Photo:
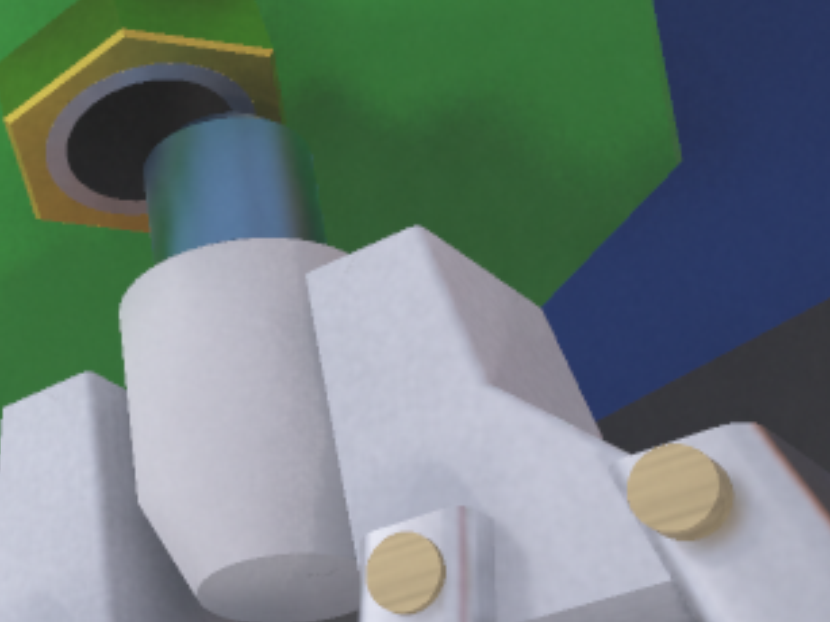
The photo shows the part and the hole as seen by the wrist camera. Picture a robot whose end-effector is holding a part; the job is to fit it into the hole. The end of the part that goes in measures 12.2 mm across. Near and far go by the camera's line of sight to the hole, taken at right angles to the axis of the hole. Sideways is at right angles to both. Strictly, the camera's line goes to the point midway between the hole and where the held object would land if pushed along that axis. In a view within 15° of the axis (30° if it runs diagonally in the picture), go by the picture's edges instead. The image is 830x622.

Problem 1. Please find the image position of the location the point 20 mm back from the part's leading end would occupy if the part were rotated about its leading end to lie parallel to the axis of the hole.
(288, 353)
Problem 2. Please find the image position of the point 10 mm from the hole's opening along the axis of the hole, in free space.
(177, 237)
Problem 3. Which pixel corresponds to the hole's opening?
(150, 141)
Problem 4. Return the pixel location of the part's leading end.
(223, 146)
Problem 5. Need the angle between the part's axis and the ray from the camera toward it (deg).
55
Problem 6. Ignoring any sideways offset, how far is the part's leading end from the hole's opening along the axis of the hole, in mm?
2.1 mm
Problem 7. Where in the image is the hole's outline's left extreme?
(68, 164)
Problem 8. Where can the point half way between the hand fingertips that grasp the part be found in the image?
(257, 363)
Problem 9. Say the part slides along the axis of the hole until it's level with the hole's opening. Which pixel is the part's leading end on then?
(217, 127)
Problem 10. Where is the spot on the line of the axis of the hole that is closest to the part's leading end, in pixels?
(156, 160)
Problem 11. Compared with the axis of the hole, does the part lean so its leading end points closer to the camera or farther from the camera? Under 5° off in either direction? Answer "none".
closer
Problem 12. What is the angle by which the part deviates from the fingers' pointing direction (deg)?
0
